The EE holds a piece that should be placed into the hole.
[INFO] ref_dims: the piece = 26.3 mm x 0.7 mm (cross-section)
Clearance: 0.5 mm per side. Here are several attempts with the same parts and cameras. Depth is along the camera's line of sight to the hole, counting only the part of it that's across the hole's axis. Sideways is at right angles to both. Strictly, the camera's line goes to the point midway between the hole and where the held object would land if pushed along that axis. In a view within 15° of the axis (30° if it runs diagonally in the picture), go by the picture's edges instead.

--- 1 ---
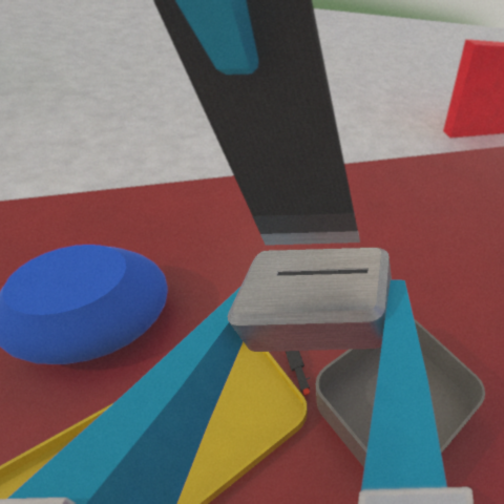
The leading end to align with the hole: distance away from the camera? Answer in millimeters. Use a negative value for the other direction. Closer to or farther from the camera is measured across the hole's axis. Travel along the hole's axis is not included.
0

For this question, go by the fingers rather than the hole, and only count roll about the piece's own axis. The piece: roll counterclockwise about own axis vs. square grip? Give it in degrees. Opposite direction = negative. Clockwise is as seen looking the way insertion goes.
0.0

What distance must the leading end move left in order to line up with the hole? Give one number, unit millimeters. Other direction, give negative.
0

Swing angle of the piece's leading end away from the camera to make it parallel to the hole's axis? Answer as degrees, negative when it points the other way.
0.0

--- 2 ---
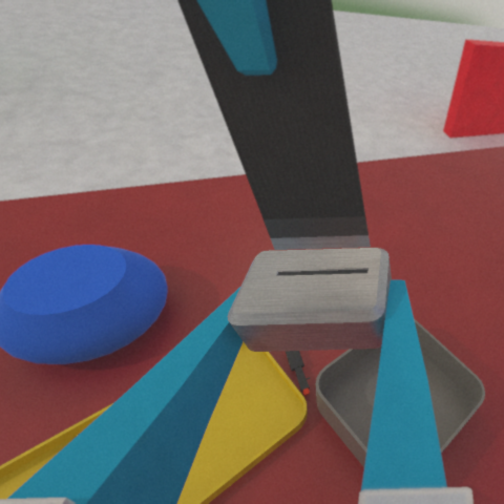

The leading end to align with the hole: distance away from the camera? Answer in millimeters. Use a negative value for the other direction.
+3

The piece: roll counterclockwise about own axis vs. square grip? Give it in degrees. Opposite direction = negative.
0.0

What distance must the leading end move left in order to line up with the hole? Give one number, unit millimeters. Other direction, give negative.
+2

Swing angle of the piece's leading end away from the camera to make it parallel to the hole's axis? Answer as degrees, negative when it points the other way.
+3.6
